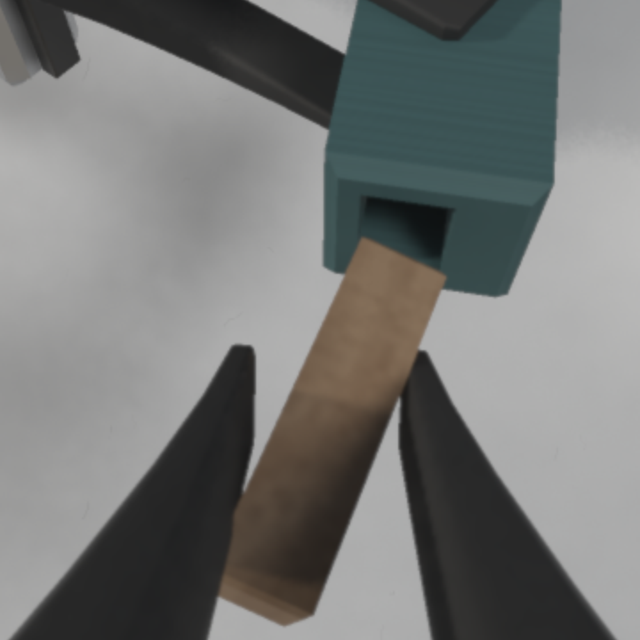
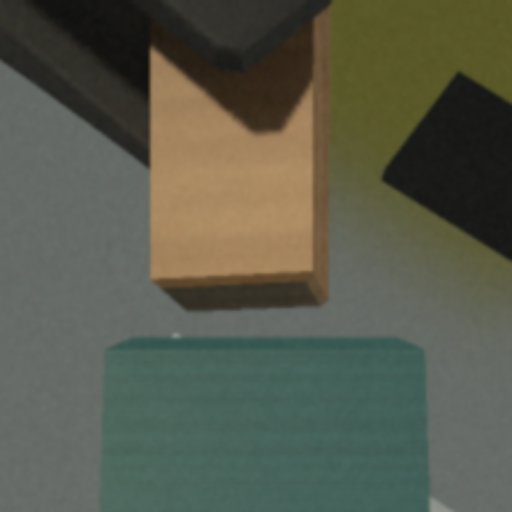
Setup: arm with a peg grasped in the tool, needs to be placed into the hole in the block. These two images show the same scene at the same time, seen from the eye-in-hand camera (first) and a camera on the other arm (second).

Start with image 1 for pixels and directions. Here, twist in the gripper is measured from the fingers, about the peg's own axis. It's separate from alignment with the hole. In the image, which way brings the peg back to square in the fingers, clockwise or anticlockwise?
anticlockwise
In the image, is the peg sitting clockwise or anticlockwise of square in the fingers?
clockwise
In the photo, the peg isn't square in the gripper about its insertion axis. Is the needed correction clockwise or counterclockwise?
Counterclockwise
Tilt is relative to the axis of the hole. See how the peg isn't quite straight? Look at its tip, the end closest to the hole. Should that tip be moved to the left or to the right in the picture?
Left
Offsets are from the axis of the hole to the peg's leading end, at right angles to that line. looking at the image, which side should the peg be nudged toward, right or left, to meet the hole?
right
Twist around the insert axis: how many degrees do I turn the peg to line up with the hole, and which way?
11°, counterclockwise
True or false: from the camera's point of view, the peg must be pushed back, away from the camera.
True
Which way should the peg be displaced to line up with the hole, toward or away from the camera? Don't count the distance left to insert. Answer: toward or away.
away
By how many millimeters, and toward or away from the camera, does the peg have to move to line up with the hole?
2 mm away from the camera.
